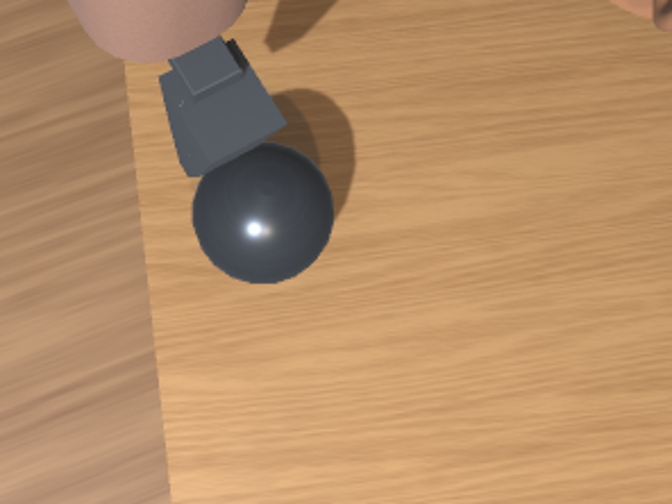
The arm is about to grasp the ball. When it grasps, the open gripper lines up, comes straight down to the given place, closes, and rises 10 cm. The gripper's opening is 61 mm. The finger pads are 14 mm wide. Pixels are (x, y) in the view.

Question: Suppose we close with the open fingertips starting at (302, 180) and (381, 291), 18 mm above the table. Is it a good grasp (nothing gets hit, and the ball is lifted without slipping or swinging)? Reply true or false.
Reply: false
